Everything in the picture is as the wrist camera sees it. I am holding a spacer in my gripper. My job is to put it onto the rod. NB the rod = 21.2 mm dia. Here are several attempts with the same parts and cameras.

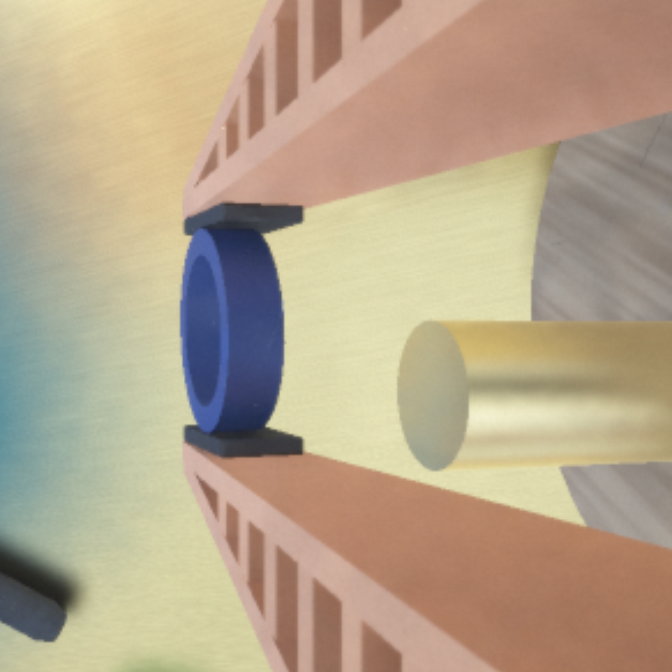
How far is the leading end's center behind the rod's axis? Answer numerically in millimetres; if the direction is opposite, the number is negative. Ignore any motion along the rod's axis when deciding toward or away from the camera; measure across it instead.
12.5

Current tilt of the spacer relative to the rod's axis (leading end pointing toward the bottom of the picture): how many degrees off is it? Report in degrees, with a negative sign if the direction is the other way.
-2
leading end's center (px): [252, 329]

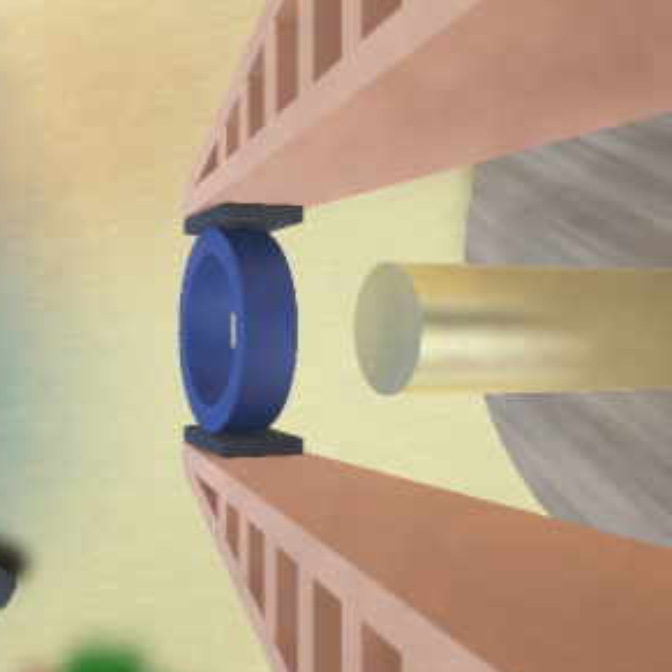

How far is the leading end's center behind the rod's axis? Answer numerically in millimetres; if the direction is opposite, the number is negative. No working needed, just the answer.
-0.3

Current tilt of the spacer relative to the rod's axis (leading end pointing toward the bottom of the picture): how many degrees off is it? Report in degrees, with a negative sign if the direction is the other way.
0
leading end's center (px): [257, 330]
